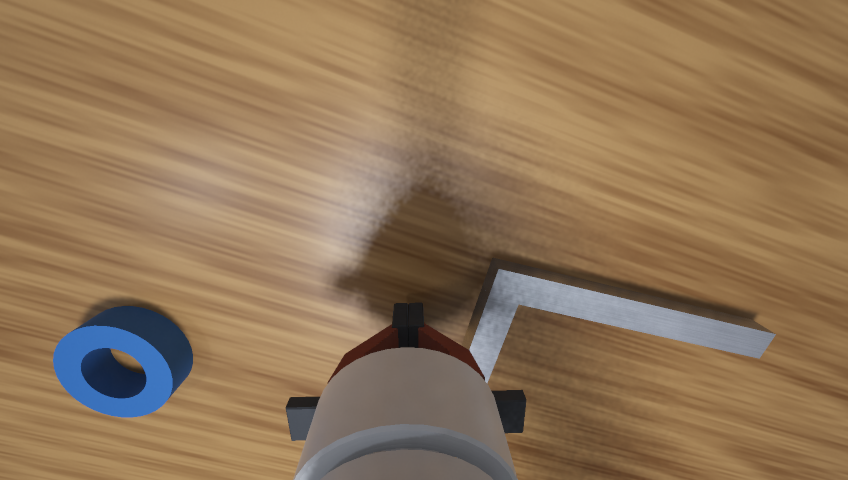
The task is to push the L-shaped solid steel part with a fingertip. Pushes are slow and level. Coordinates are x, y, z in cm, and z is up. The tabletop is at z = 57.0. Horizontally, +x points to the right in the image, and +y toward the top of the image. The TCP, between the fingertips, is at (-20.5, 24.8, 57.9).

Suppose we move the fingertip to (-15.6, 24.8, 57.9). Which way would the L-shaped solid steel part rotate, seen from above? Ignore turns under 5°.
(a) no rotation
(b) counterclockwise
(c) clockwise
a

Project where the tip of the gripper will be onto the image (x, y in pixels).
(498, 322)

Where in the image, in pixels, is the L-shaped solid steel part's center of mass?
(582, 321)

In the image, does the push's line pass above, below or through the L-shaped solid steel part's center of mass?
Through it
